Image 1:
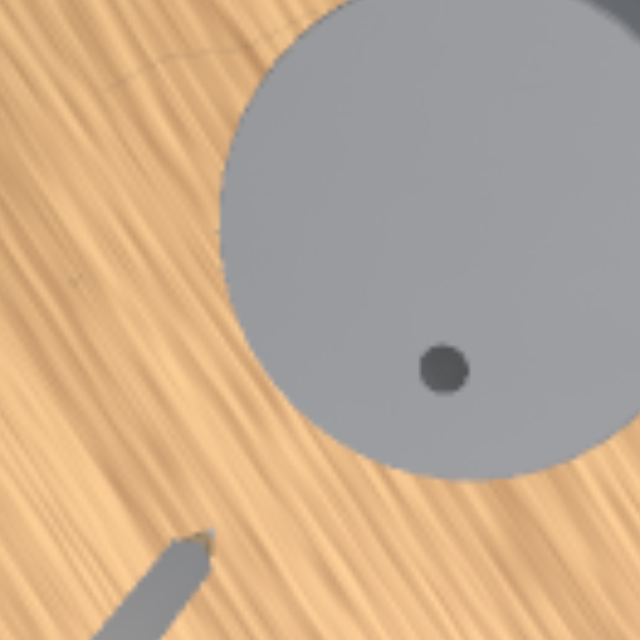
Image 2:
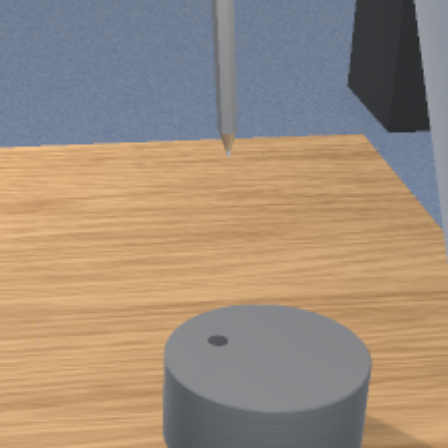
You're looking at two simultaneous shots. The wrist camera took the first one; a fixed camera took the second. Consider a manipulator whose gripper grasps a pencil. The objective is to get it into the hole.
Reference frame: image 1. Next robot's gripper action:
Swing the pencil's back end 12° left, pivoting on its leading end. Shift the pencil 0.11 cm right. Then slide it straight in.
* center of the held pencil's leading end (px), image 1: (211, 530)
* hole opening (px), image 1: (443, 369)
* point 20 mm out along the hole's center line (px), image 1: (398, 402)
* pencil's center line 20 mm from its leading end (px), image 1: (169, 584)
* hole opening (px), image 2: (218, 340)
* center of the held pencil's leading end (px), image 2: (228, 156)
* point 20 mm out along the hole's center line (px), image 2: (219, 299)
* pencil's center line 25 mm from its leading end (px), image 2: (226, 100)
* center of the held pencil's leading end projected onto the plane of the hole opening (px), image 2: (219, 339)
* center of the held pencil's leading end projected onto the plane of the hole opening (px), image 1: (437, 367)
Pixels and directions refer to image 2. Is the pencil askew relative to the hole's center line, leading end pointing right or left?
right
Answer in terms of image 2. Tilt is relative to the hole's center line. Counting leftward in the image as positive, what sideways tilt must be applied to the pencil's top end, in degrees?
-4°
